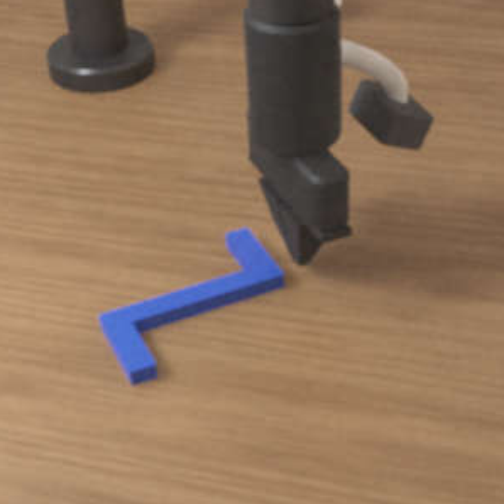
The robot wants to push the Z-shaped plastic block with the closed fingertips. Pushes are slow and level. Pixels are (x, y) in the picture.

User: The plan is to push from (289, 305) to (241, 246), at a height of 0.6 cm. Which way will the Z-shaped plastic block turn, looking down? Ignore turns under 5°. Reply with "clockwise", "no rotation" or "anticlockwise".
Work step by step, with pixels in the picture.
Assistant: In the picture, it goes mostly up.
The center of mass is at (194, 300).
The push's line passes right of the center of mass.
Pushing up, right of the center of mass, turns it counterclockwise.
Answer: anticlockwise
